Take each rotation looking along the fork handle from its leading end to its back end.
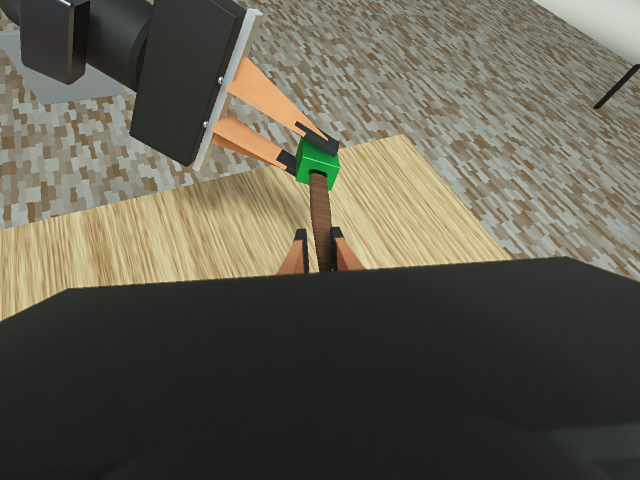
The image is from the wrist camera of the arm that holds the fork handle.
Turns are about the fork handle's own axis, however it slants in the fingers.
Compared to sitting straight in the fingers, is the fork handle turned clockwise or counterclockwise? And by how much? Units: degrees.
counterclockwise, 21°

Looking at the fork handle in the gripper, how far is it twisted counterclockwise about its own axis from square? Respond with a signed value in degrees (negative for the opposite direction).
21
